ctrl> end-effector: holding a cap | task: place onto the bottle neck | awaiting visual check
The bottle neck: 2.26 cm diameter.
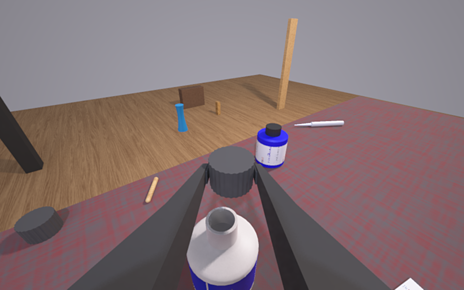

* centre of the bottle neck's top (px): (221, 219)
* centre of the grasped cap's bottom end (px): (231, 181)
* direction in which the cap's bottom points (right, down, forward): [-0.01, 0.85, 0.53]
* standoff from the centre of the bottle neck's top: 21.9 mm
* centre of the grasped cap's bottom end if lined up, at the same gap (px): (220, 196)
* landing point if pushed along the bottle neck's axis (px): (231, 203)
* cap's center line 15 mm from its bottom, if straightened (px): (231, 164)
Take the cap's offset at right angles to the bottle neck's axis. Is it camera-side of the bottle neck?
No.
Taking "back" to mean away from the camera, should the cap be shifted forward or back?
forward
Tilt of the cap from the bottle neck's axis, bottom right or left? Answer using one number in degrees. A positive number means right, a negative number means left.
0
